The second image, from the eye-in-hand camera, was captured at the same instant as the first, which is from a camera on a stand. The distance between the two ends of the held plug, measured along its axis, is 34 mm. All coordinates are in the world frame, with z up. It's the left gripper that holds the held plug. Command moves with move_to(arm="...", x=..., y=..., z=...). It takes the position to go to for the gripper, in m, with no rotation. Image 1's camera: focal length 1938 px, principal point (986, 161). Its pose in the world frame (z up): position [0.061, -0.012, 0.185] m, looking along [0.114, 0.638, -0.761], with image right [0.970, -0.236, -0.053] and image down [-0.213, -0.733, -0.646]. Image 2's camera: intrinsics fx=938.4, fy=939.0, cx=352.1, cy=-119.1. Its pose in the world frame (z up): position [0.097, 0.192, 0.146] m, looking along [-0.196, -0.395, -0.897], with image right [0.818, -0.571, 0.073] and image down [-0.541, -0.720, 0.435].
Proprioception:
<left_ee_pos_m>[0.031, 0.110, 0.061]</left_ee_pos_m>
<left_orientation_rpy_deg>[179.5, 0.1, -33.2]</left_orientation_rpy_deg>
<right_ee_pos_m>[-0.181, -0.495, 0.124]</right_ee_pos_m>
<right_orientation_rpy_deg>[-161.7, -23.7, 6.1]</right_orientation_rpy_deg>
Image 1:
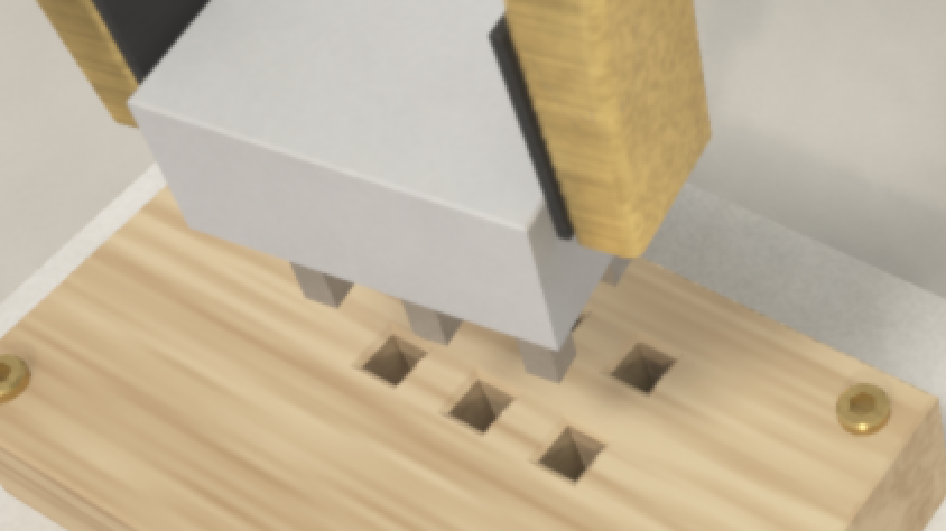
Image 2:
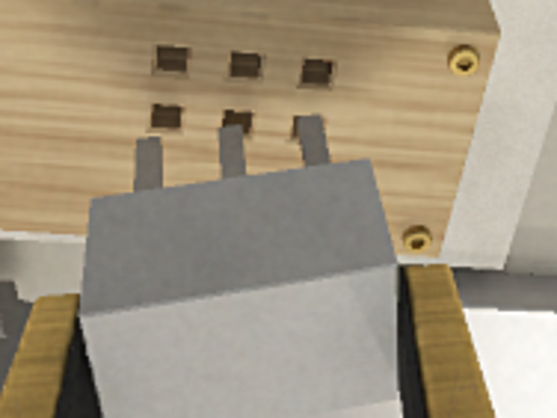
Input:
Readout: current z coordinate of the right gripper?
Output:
0.124 m

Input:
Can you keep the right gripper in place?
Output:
move_to(arm="right", x=-0.181, y=-0.495, z=0.124)

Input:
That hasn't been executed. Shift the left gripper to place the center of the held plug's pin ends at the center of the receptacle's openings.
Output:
move_to(arm="left", x=0.032, y=0.110, z=0.046)
